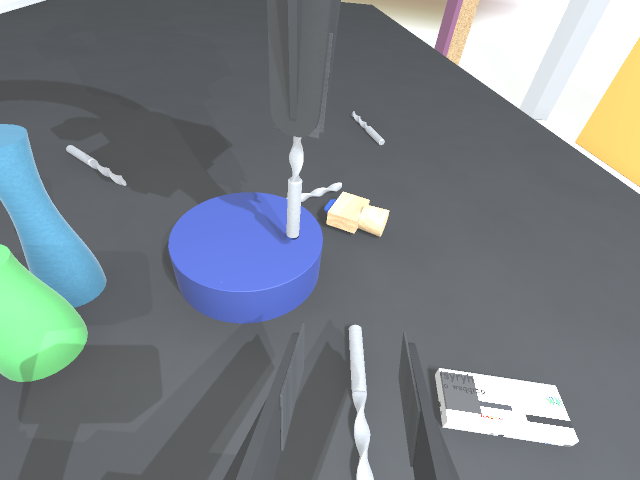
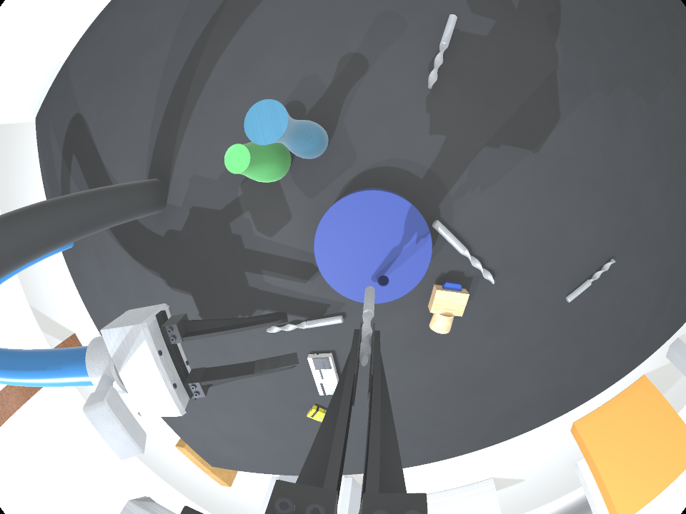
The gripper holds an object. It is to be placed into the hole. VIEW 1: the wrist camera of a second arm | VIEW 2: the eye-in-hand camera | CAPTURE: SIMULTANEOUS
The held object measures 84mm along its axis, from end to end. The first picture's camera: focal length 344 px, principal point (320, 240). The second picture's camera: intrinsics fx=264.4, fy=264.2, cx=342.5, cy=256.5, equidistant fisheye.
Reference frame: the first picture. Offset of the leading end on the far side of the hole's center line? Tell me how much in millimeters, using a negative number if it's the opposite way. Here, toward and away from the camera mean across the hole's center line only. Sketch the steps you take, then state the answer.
The first picture: leading end at (292, 234), hole at (291, 234)
The second picture: leading end at (370, 290), hole at (383, 280)
Let g be the gap along the axis, d the offset away from the first picture's camera, and s the offset to the right in the first picture
s ≈ 0.6 mm
In the first picture it looks -0.1 mm out along the axis: 0.76 g + 0.65 d = -0.1
In the second picture it looks -10.7 mm across the axis (right is positive): 0.98 d + 0.22 s = -10.7
Solving: g = 9.3 mm, d = -11.1 mm
=> -11.1
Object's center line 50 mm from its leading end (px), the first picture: (296, 158)
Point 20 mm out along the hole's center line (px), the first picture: (292, 209)
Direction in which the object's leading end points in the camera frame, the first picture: [-0.09, 0.75, 0.66]
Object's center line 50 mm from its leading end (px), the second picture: (367, 324)
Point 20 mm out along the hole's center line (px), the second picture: (384, 291)
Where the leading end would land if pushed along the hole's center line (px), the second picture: (370, 285)
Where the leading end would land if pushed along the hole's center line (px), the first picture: (292, 246)
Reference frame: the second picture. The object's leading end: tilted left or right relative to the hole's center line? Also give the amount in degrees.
0 deg
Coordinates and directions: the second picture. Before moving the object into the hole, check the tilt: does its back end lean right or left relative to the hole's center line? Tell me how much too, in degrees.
0 deg
